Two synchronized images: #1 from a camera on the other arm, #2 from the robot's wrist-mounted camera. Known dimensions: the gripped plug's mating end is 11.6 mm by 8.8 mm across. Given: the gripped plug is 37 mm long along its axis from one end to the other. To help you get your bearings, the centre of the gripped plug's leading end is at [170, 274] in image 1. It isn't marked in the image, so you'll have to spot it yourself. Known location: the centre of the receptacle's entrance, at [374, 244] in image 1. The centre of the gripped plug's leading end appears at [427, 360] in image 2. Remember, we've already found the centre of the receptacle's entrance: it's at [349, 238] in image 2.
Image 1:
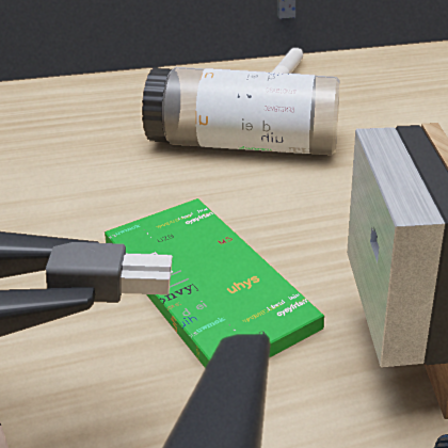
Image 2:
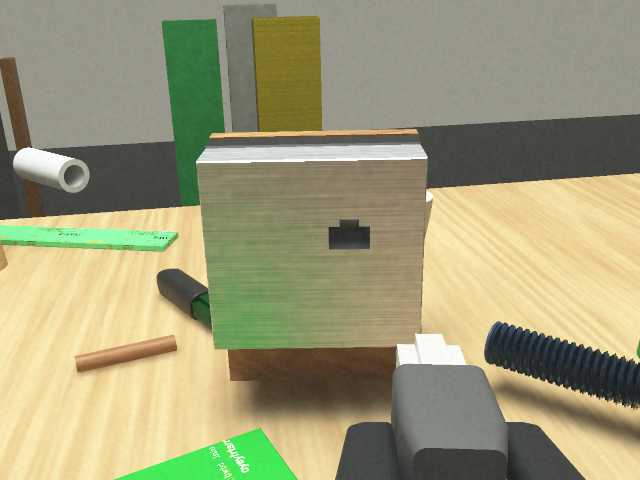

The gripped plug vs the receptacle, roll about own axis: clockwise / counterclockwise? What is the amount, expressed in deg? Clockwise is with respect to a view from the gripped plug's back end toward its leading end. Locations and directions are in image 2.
clockwise, 1°
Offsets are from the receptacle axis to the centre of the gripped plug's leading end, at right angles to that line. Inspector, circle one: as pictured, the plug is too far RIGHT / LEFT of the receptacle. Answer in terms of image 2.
Right
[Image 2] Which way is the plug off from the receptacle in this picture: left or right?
right
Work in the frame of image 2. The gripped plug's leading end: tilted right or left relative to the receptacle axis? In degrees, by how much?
right, 1°
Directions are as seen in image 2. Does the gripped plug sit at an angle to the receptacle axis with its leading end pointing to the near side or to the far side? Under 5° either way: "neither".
far side
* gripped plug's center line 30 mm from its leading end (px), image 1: [74, 271]
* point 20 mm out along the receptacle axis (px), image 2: [351, 265]
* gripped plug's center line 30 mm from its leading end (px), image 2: [450, 454]
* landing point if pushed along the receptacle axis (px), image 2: [392, 228]
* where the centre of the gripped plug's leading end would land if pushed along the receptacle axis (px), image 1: [383, 260]
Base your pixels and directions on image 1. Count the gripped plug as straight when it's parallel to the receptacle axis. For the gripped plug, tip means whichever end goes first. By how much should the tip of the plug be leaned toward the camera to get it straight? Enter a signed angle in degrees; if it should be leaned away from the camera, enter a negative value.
2°
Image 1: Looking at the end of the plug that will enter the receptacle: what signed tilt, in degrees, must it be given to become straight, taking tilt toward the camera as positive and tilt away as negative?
2°
